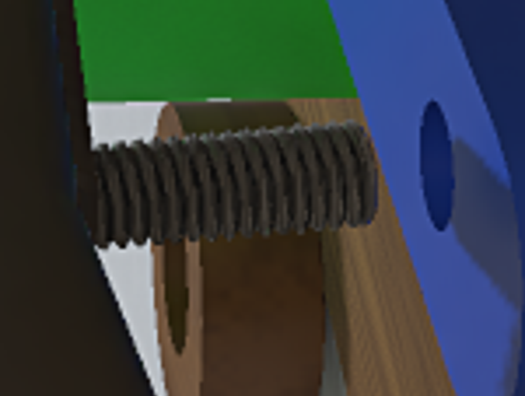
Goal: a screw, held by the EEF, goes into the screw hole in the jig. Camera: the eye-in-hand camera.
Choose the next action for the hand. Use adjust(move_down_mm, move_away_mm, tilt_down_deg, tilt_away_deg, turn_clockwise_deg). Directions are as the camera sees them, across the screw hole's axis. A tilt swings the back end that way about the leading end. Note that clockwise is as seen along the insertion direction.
adjust(-0.3, 0.5, -4, 6, 0)
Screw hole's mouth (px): [436, 165]
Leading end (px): [361, 172]
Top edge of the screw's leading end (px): [354, 119]
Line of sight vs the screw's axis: 72 degrees
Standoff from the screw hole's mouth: 4.3 mm
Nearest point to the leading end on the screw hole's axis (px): [358, 167]
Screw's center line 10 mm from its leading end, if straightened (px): [181, 176]
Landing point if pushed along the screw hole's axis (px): [439, 171]
